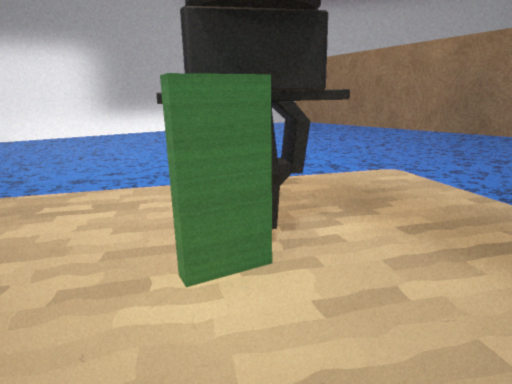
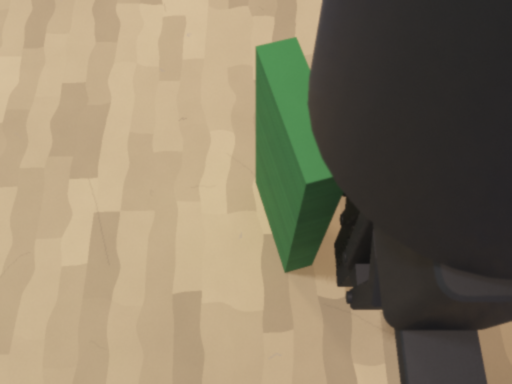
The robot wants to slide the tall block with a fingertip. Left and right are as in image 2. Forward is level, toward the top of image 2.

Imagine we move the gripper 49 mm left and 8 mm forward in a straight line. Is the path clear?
No
